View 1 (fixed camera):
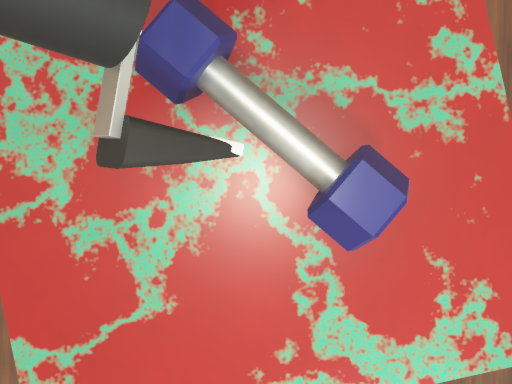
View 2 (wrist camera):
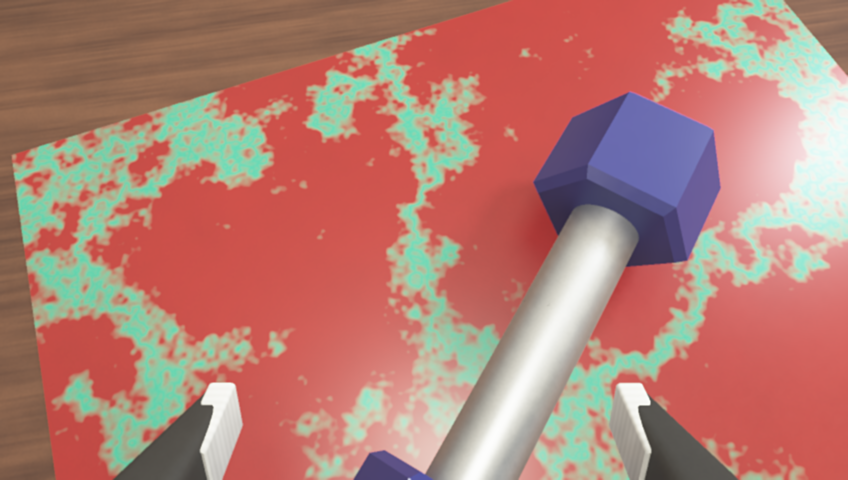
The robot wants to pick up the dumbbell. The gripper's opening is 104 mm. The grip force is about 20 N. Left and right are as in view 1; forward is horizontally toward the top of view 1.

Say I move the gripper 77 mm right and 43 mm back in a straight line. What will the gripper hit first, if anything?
The dumbbell
